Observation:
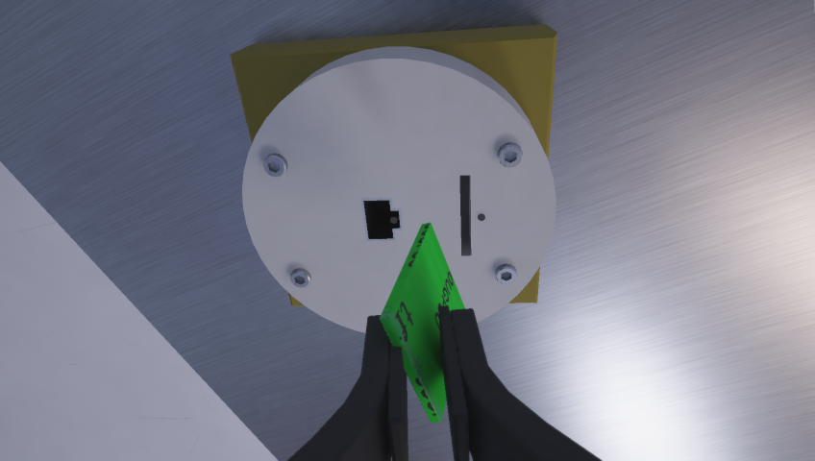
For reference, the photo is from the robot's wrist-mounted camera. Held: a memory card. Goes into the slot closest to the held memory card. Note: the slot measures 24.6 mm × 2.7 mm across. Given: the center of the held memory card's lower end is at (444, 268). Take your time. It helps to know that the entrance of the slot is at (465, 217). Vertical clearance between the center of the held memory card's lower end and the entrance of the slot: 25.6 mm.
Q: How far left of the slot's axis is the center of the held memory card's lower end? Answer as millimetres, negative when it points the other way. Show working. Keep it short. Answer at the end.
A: Leading end at (444, 268), slot at (465, 217)
Gap along the axis ≈ 25.6 mm
Pushed straight in, it lands at (445, 214)
Its miss has a component of 20.3 px left
Scale that way ≈ 3.73 px/mm
Offset = 20.3 / 3.73 = 5.4 mm
Final answer: 5.4

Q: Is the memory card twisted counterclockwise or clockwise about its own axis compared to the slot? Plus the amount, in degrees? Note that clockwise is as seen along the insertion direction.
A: Counterclockwise, 18°

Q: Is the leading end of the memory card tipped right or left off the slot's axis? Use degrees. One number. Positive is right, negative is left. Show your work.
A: Leading end at (444, 268)
30 mm back along its center line: (414, 365)
If it were straight, that would be at (444, 368)
The difference has a component of 29.7 px left
At about 5.85 px/mm, that's 29.7 / 5.85 = 5.1 mm
Its back end leans asin(5.1 / 30) = 10° that way, so its leading end points right
Final answer: 10

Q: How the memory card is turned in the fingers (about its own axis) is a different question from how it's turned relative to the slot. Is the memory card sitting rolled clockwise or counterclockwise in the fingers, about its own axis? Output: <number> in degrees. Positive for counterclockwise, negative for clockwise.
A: 17

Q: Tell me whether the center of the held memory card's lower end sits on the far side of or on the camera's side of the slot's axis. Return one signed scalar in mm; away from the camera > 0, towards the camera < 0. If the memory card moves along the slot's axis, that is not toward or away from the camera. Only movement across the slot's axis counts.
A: -1.1

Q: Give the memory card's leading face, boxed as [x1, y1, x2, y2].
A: [421, 221, 466, 311]

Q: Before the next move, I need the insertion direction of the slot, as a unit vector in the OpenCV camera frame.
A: [0.07, -0.50, 0.86]

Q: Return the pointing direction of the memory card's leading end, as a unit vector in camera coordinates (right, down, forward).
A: [0.24, -0.49, 0.84]

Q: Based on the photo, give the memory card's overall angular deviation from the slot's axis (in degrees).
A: 10°
